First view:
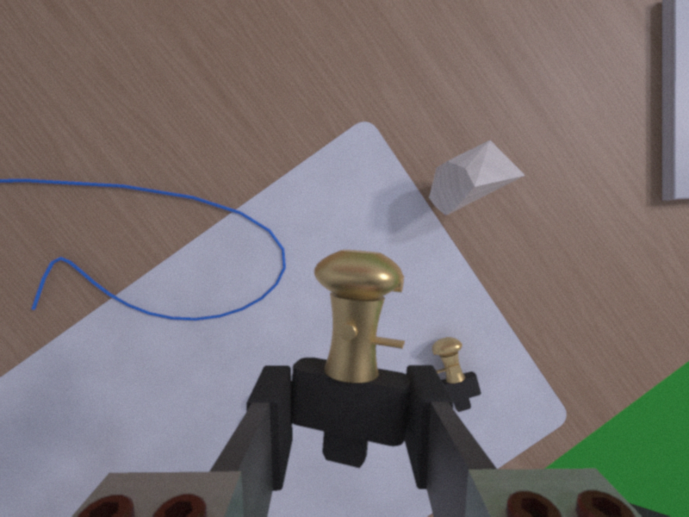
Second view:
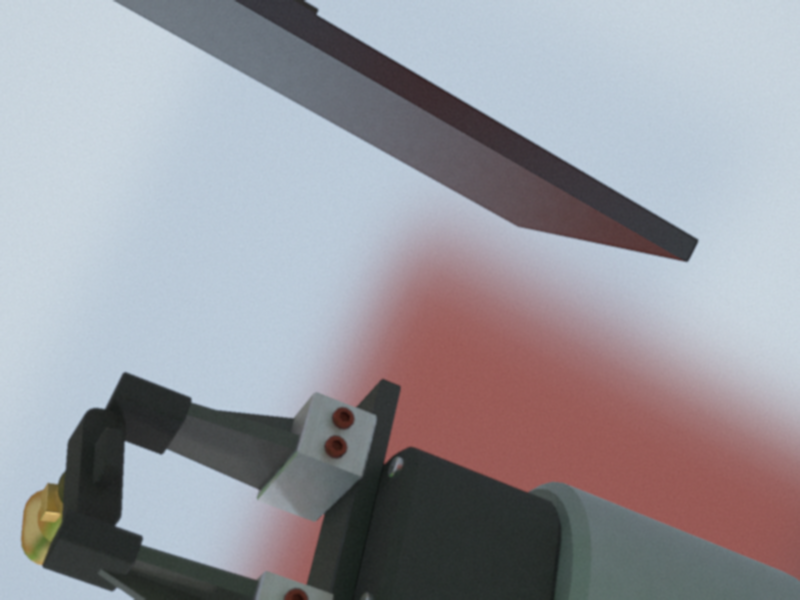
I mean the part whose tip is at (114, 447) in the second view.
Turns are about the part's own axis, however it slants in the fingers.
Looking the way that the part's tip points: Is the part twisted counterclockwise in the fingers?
no

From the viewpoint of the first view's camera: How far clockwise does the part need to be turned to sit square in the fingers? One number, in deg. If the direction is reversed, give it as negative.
-16
